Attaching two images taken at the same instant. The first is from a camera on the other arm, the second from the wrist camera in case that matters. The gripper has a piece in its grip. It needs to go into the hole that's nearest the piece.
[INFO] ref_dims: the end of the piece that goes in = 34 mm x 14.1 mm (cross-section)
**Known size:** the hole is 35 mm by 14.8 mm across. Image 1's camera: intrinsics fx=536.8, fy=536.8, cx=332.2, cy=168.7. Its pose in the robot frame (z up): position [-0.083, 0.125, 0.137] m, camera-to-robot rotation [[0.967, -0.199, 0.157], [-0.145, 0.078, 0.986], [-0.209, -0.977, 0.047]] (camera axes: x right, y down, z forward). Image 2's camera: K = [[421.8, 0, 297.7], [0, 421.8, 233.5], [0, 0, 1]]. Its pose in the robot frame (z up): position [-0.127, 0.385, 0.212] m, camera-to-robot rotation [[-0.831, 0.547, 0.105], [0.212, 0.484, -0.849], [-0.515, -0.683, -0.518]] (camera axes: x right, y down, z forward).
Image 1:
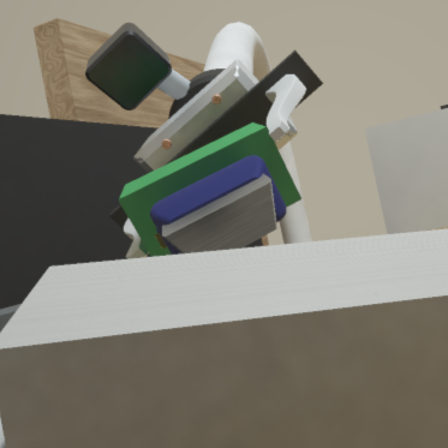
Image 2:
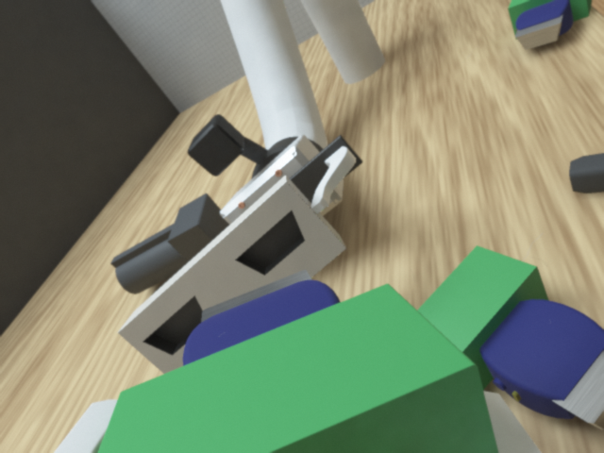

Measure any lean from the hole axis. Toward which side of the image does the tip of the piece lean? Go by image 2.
Left
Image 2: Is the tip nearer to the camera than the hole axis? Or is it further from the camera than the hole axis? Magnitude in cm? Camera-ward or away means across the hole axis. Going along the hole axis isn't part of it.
0.25 cm further
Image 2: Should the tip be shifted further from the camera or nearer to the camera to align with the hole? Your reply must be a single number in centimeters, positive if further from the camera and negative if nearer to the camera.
-0.25
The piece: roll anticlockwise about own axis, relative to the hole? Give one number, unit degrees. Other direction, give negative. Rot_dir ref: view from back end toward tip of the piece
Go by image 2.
-22
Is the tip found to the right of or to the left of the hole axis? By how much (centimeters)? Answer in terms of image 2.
0.26 cm left
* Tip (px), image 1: (229, 229)
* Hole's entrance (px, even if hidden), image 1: (215, 350)
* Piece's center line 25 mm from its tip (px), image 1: (220, 211)
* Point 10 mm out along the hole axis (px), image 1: (215, 321)
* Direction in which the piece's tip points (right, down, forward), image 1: [0.30, 0.13, -0.95]
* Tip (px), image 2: (262, 307)
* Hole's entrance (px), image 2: (273, 246)
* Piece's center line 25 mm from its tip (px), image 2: (271, 347)
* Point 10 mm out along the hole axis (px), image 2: (273, 253)
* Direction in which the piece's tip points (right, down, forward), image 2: [-0.18, -0.24, 0.95]
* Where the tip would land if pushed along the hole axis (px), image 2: (267, 251)
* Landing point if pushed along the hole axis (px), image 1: (236, 346)
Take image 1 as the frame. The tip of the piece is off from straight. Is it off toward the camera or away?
toward
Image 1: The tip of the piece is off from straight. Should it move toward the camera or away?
away
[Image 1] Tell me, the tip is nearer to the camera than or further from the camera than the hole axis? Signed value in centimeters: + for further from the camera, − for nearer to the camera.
-0.04
